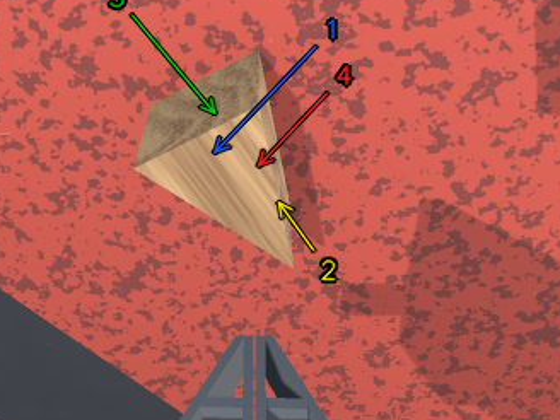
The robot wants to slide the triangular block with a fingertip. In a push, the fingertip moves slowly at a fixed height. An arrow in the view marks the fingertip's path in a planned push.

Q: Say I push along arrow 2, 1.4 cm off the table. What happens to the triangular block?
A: It slides along with almost no turn.

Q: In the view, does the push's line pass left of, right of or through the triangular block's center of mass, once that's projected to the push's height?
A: Through it

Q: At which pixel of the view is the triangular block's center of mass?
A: [231, 150]

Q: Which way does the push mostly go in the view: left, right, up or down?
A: up

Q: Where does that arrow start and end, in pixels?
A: From [313, 250] to [279, 202]
